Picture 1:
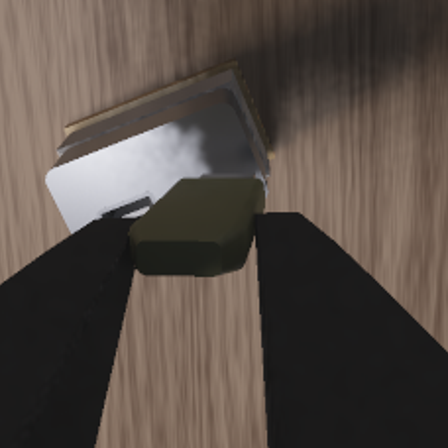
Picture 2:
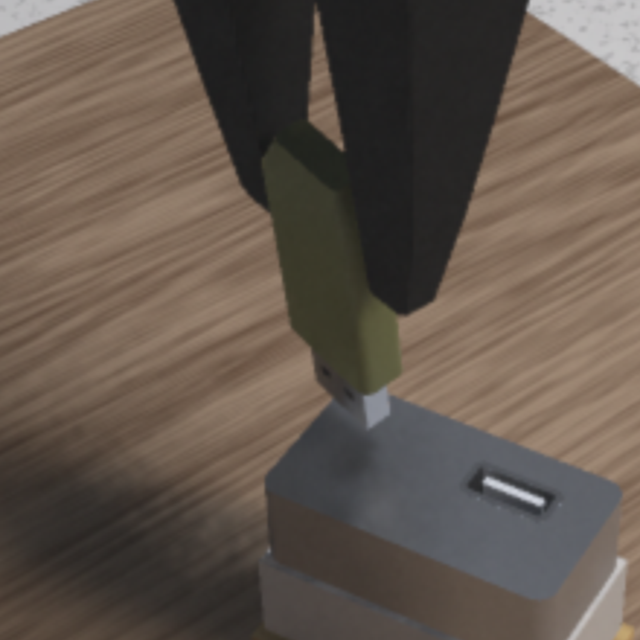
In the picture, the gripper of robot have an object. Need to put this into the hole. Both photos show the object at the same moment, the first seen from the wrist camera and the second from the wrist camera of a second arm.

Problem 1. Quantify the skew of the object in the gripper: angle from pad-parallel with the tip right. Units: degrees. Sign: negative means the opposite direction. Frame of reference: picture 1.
7
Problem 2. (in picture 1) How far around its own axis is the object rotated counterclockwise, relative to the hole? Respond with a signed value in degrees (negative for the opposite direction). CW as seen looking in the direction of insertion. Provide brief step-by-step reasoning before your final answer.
Across its tip, its midline runs from (202, 183) to (255, 183)
Matched to the hole, that would run from (204, 192) to (253, 174)
So it's rolled about 20° clockwise
Final answer: -20
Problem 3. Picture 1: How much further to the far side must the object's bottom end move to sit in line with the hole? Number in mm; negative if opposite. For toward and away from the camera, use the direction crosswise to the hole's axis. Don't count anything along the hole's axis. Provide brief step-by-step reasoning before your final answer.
Picture 1: tip at (228, 183), hole at (129, 214)
Picture 2: tip at (353, 397), hole at (510, 491)
Let g be the gap along the axis, d the offset away from picture 1's camera, and s the offset to the right in picture 1
s ≈ 20.8 mm
In picture 1 it looks -13.4 mm out along the axis: 0.42 g + 0.9 d - 0.14 s = -13.4
In picture 2 it looks 13.1 mm out along the axis: 0.69 g + 0.34 d + 0.63 s = 13.1
Solving: g = 7.4 mm, d = -15.1 mm
Final answer: 15.1
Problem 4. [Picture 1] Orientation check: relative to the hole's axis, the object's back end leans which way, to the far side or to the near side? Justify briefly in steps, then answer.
If it were straight, the object would be seen about 21° from end-on
It's seen about 14° from end-on
Its back end leans 21 - 14 = 7° to the near side, so its tip points to the far side
Final answer: Near side
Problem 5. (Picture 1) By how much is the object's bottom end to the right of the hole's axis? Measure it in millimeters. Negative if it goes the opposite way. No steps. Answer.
20.8
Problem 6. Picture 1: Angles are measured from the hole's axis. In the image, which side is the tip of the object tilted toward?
Right
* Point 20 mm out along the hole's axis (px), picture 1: (114, 253)
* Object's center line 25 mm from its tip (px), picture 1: (210, 211)
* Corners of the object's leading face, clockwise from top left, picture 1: (202, 173), (255, 173), (256, 193), (202, 193)
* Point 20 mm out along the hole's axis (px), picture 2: (513, 391)
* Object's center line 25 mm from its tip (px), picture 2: (338, 292)
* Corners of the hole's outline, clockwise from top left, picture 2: (481, 466), (556, 495), (541, 517), (465, 487)
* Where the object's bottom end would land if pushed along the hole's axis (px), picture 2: (354, 433)
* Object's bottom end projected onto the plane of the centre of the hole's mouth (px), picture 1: (229, 171)
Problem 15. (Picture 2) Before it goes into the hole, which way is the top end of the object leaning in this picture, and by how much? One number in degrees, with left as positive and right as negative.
3°
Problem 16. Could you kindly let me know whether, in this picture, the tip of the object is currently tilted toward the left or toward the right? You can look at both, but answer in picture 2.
The tip is tilted toward the right.
